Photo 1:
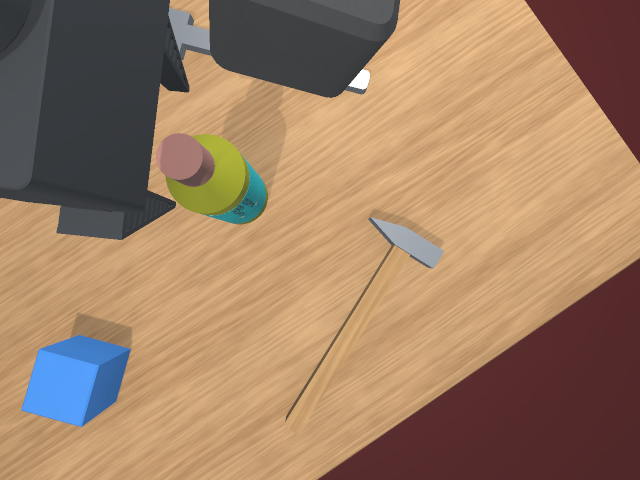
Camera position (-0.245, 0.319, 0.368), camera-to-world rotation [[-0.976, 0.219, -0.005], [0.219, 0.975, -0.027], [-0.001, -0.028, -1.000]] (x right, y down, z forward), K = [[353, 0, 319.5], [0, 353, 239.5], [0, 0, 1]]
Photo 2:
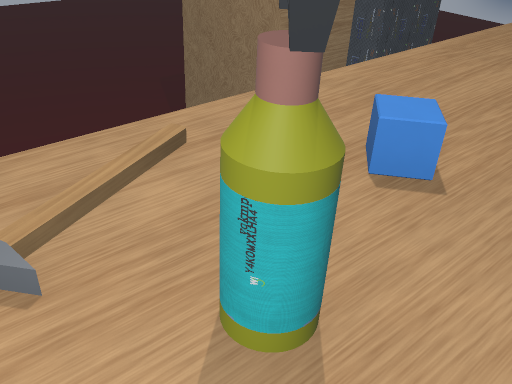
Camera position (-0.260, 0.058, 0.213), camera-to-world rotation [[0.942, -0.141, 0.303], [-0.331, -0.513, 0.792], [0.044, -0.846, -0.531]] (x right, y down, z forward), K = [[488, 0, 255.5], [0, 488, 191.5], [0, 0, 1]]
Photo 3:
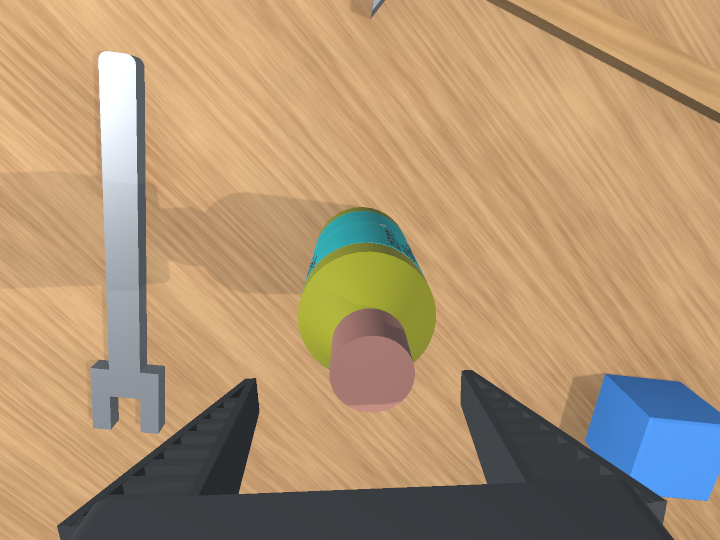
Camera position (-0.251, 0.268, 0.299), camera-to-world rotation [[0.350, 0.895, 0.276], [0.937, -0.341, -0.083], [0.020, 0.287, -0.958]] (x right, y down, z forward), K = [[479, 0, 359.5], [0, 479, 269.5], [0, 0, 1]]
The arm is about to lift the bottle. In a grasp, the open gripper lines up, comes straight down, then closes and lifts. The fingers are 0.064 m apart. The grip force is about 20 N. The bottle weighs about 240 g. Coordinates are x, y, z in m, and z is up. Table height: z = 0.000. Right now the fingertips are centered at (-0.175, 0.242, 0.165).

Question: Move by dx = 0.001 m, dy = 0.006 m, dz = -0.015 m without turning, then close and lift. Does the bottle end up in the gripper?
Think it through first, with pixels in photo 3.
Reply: Open fingertips: (282, 367) and (468, 360)
Their height above the table: 0.151 m
Way in: clear.
The fingers overlap it by 0.009 m from their tips.
Width at the pads: 0.027 m
Once gripped, the pads press on it head-on.
Weight: about 240 g
Center of mass: (364, 284), 0.001 m horizontally from the middle of where it's gripped
The pads can hold that.
Answer: Yes.

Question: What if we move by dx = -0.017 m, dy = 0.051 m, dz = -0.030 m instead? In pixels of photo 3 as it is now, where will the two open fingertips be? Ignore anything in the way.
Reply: (385, 263) and (564, 257)

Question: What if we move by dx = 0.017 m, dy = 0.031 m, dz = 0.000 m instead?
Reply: (369, 406) and (569, 399)

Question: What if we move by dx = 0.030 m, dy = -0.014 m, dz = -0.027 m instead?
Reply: (269, 432) and (433, 426)

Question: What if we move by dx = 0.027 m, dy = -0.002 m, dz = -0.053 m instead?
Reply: (300, 381) and (447, 376)
